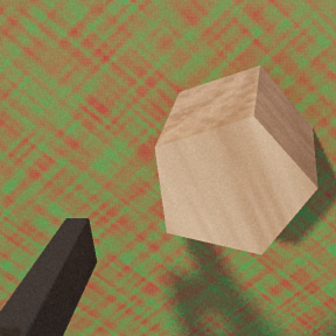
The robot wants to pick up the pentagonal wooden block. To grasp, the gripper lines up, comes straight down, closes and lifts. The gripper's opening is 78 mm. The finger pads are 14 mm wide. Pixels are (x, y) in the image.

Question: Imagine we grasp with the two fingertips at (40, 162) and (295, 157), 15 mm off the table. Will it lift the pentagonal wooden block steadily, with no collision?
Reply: No.
